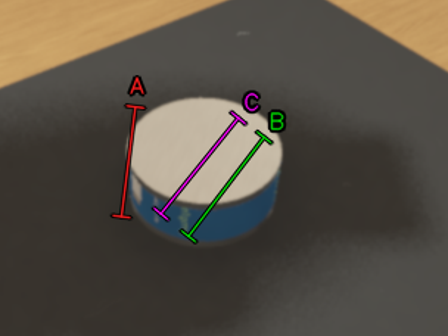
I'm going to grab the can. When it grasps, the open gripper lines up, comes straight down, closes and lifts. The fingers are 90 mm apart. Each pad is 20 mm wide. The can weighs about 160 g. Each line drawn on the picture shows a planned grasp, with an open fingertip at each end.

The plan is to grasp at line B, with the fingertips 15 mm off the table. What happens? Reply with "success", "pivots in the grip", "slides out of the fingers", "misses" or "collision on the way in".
success
